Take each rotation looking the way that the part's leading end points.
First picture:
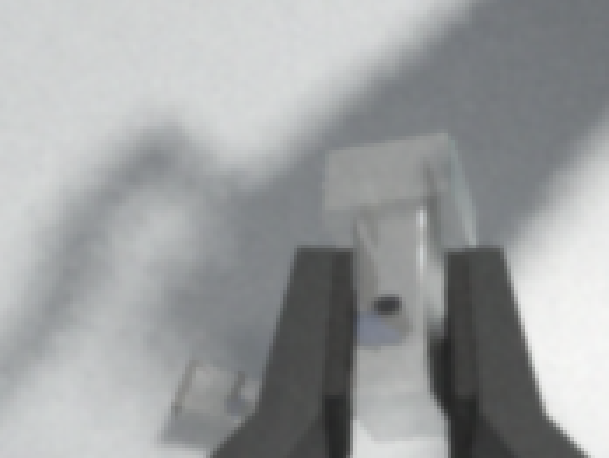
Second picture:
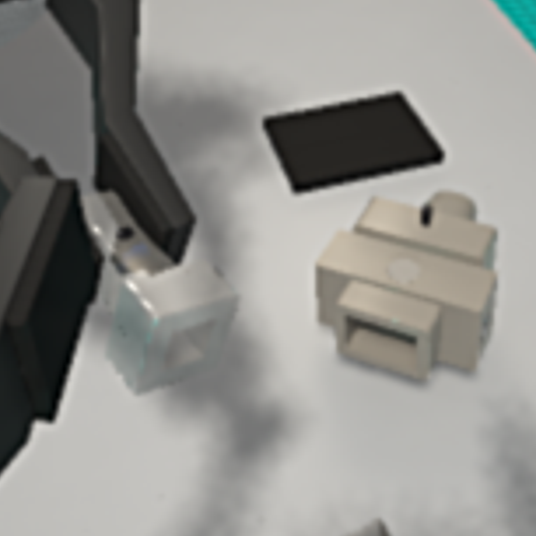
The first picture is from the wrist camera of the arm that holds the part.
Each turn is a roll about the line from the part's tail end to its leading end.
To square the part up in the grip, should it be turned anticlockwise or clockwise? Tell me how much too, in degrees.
clockwise, 14°
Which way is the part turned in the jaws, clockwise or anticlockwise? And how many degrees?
anticlockwise, 14°
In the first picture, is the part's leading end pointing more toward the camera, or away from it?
away
